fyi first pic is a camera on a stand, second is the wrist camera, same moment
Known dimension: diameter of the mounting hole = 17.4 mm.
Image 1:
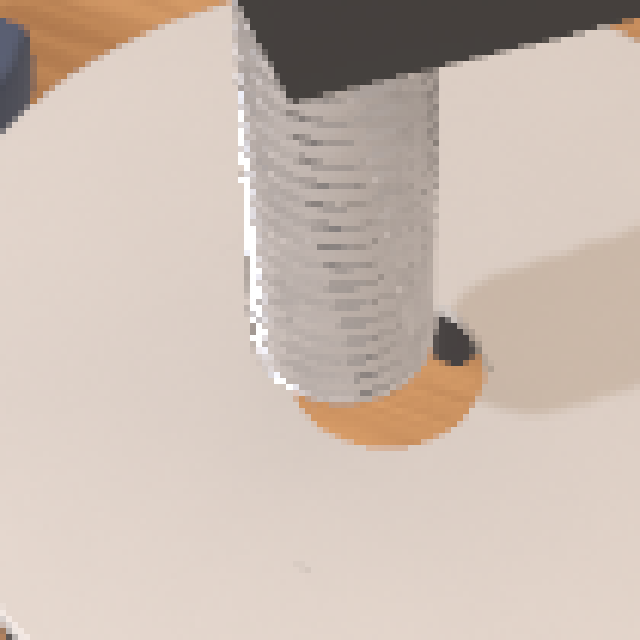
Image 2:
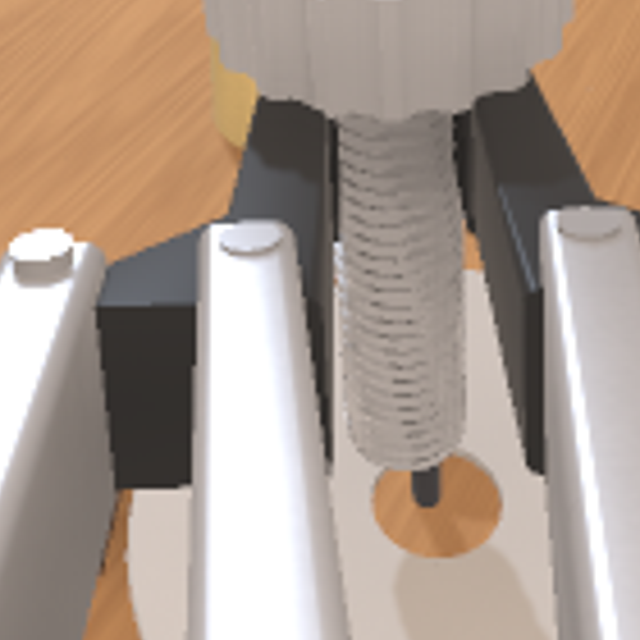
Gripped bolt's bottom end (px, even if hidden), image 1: (342, 333)
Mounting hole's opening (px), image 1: (386, 367)
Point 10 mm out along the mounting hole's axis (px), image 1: (386, 299)
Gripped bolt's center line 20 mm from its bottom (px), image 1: (340, 186)
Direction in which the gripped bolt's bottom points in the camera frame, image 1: [-0.09, 0.50, 0.86]
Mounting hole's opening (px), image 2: (436, 499)
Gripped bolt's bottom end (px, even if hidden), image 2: (406, 423)
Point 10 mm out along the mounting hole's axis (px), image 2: (435, 451)
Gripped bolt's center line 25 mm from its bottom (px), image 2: (400, 290)
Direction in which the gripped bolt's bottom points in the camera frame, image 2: [0.07, 0.83, 0.55]
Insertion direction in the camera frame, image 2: [0.06, 0.83, 0.55]
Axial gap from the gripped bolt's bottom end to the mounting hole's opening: 10 mm
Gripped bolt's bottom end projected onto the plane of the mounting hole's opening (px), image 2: (407, 473)
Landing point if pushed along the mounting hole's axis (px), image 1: (343, 404)
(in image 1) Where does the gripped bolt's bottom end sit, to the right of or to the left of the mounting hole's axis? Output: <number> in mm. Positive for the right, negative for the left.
-4
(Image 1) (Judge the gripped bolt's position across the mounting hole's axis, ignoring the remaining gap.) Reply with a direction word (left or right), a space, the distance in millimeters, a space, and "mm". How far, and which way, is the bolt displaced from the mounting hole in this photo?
left 4 mm
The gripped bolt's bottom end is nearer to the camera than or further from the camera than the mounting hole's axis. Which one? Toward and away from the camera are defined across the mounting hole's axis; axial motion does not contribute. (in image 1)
Nearer
